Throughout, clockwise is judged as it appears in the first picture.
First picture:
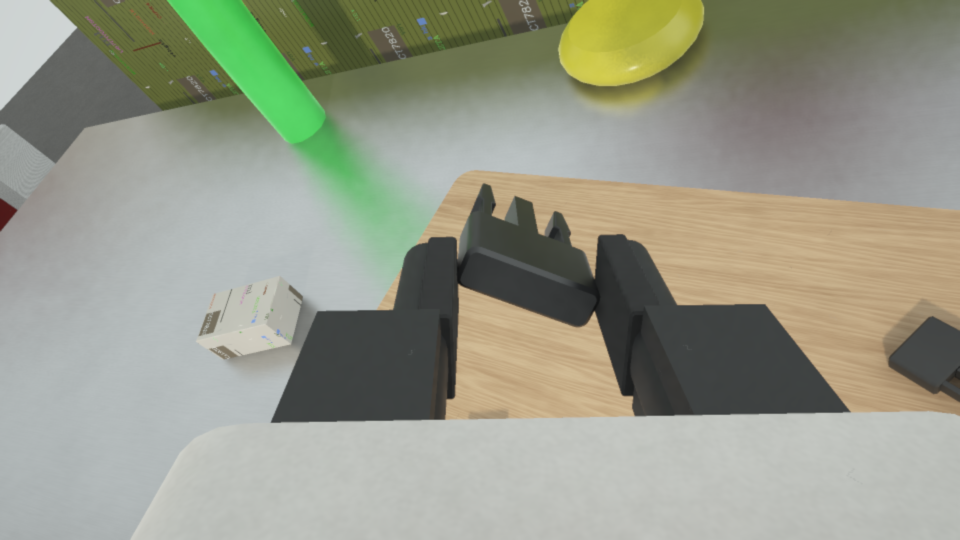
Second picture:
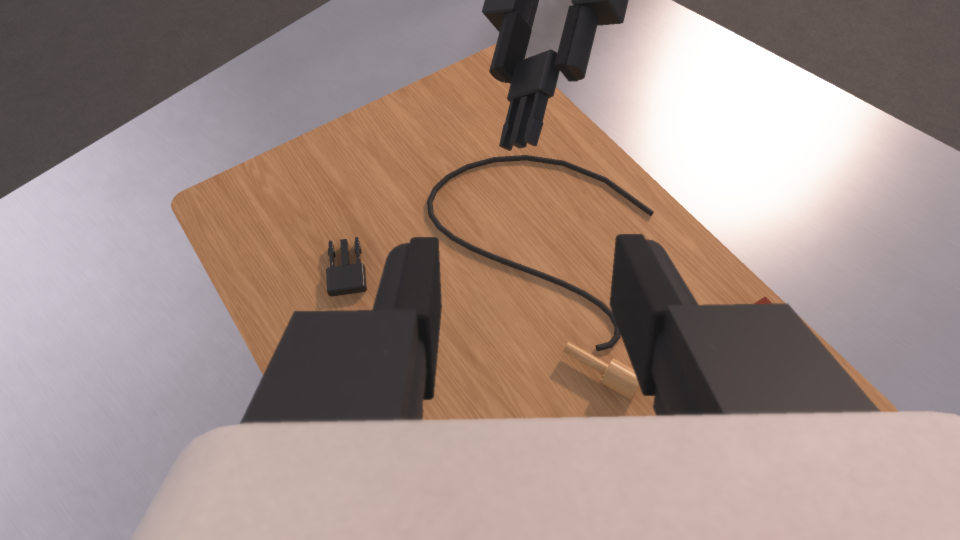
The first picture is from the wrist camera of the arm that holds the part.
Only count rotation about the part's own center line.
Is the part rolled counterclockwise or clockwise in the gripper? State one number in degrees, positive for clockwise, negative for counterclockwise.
23
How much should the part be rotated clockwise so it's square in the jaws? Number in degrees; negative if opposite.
-23
